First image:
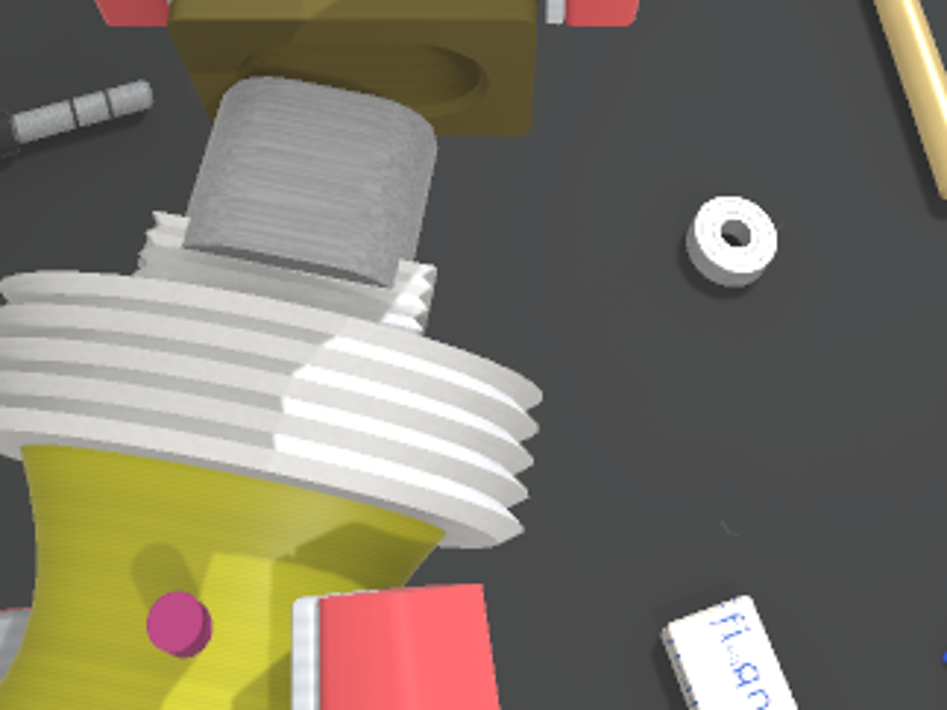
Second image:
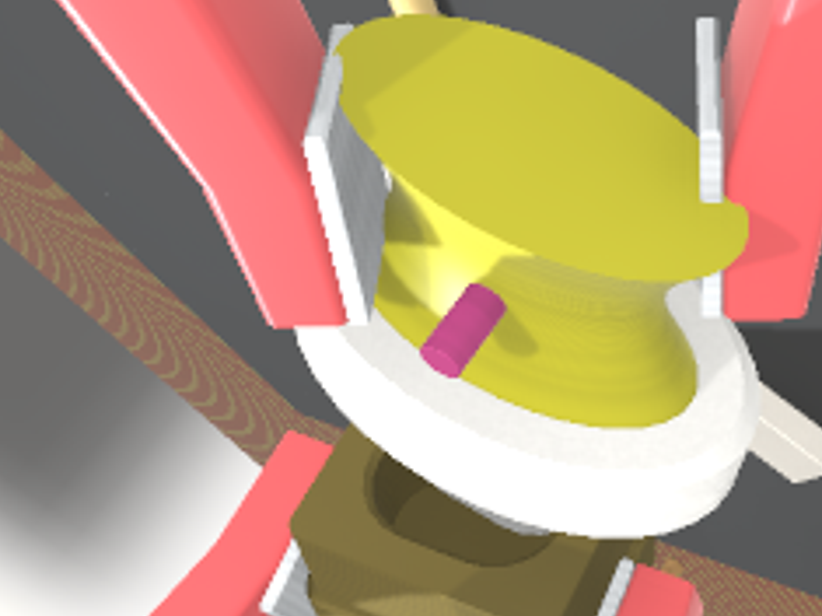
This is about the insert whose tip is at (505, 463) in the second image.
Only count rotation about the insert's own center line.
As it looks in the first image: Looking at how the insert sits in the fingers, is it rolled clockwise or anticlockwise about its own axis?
clockwise

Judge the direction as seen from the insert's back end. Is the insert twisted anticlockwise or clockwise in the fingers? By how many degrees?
clockwise, 29°

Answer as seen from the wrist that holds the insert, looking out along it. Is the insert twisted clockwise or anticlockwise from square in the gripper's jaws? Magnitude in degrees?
clockwise, 29°
